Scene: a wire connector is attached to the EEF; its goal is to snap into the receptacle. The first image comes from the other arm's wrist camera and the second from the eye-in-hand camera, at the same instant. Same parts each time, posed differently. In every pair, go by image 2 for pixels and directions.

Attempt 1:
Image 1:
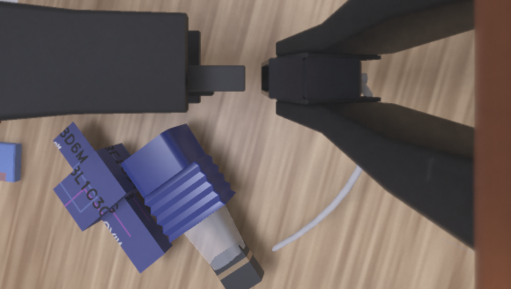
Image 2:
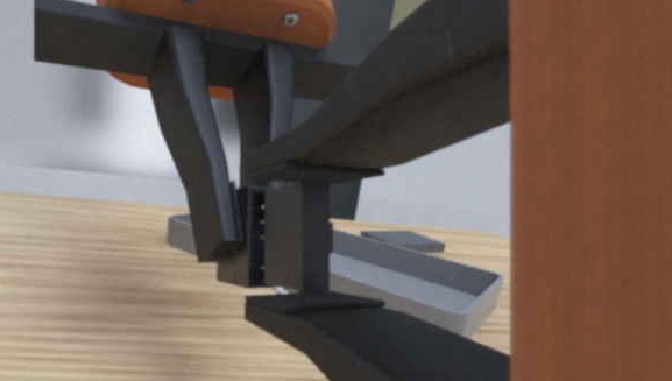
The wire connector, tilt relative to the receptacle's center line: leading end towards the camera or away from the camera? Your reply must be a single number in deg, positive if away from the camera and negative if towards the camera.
0

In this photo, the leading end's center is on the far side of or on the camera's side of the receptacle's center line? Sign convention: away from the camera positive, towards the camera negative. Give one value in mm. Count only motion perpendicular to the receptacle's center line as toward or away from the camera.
0.0
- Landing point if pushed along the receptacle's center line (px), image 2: x=265, y=237

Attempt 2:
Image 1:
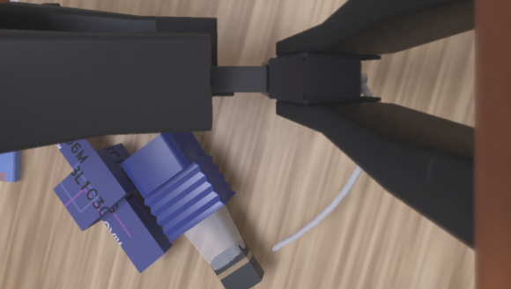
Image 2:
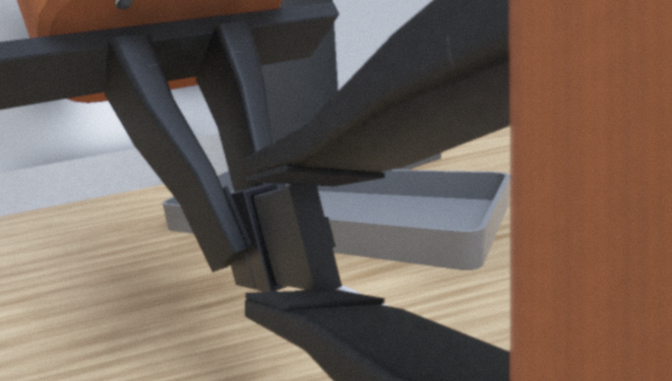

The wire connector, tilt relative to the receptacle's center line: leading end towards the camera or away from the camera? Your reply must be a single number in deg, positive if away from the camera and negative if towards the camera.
0

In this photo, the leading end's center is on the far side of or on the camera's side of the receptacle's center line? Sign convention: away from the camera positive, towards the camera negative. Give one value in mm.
+0.2
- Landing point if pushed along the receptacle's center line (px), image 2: x=275, y=237

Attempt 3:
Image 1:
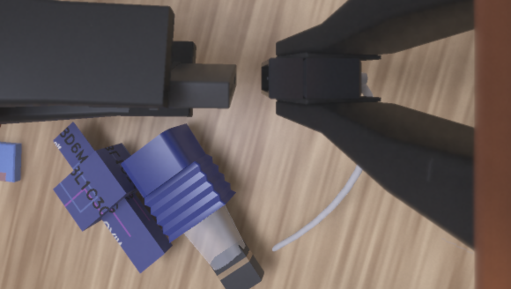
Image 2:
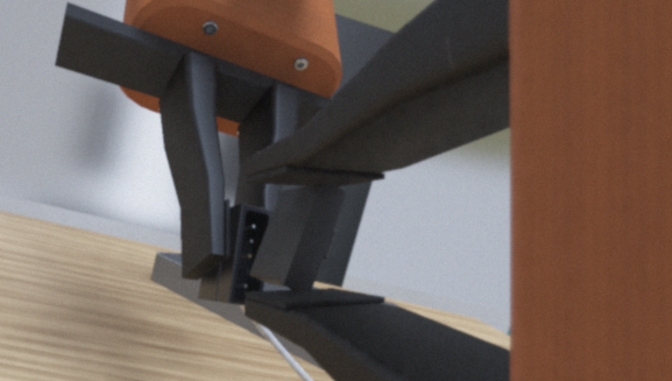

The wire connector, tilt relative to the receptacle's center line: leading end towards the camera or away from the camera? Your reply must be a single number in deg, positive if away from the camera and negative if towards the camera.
+2

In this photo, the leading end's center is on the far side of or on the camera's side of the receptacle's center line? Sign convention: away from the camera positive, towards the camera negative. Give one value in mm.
+2.8
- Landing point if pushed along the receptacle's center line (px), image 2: x=259, y=238
